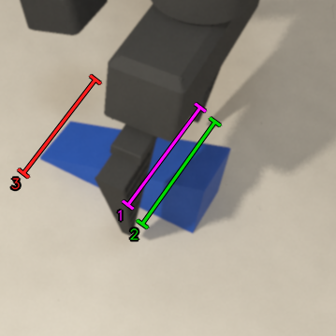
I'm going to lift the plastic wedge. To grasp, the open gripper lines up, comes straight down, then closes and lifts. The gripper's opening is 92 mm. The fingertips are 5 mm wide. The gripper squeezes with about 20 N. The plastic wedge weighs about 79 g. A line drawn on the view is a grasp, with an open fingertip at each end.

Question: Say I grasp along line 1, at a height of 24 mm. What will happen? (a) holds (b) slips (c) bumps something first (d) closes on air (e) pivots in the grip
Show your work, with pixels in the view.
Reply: Open fingertips: (127, 204) and (200, 107)
Way in: clear.
The fingers overlap it by 7 mm from their tips.
Width at the pads: 36 mm
Once gripped, the pads press on it head-on.
Weight: about 79 g
Center of mass: (151, 171), 4 mm horizontally from the middle of where it's gripped
The pads can hold that.
Answer: a
